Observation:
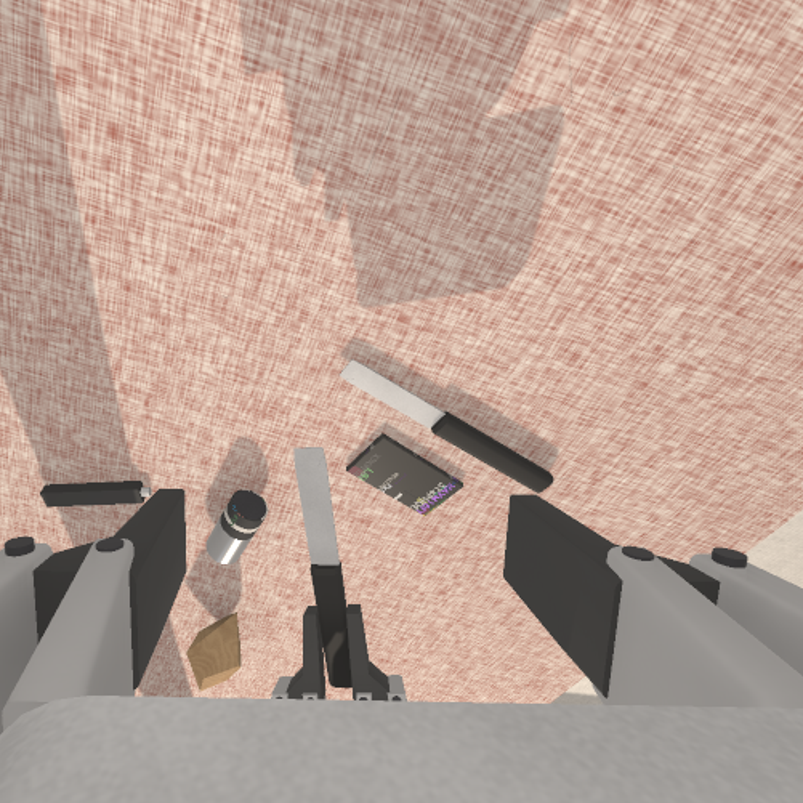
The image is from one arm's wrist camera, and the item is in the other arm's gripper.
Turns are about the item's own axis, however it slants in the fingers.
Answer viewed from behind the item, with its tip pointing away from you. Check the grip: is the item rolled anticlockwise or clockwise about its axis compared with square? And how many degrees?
anticlockwise, 4°
